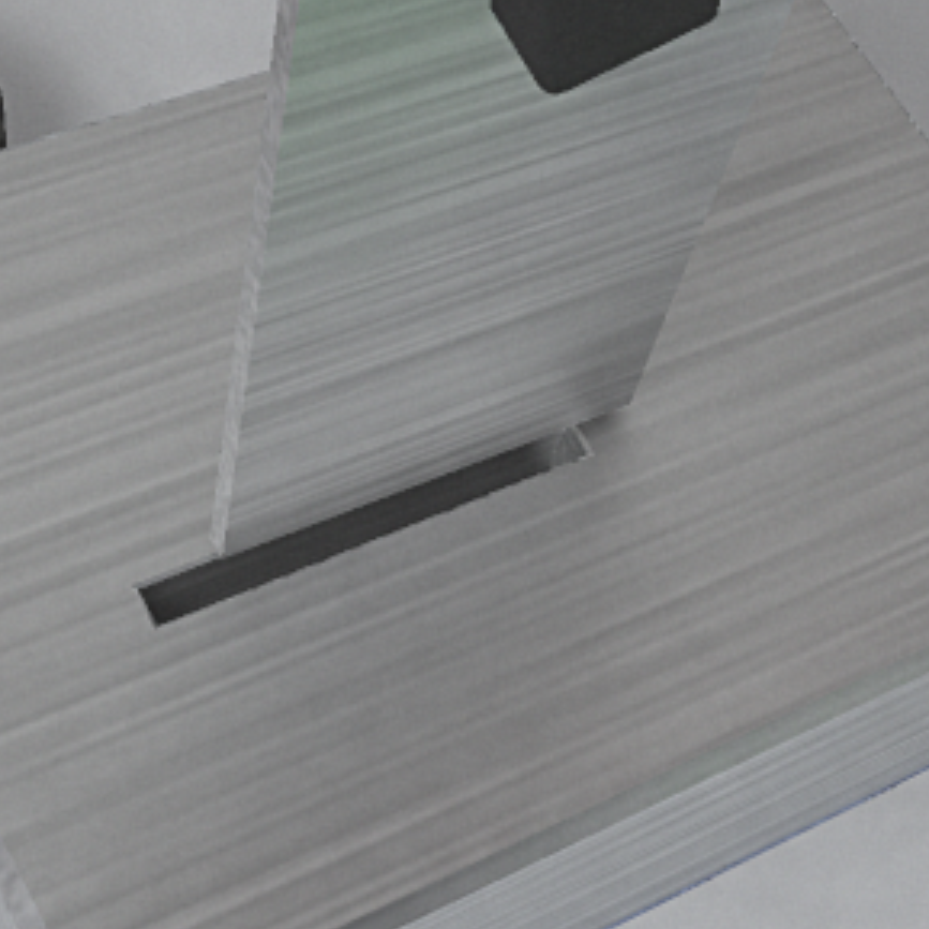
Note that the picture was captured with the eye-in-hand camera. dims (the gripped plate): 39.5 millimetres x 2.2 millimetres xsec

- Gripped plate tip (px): (428, 469)
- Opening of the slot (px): (372, 516)
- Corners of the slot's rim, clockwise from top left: (137, 587), (568, 419), (589, 451), (157, 624)
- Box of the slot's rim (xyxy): [137, 419, 589, 624]
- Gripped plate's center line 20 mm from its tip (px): (468, 327)
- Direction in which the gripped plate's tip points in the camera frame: [-0.20, 0.47, 0.86]
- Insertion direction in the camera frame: [-0.20, 0.45, 0.87]
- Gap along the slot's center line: 1.4 mm
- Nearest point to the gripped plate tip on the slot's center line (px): (374, 508)
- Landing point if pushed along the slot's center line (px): (425, 478)

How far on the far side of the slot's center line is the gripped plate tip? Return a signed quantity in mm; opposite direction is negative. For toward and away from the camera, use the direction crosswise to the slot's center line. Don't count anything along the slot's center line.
+5.1

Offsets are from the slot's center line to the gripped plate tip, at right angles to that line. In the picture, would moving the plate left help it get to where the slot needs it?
Yes

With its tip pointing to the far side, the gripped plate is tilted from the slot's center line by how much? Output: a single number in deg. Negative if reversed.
-1

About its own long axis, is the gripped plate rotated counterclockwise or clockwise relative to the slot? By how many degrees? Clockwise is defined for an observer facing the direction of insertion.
0°
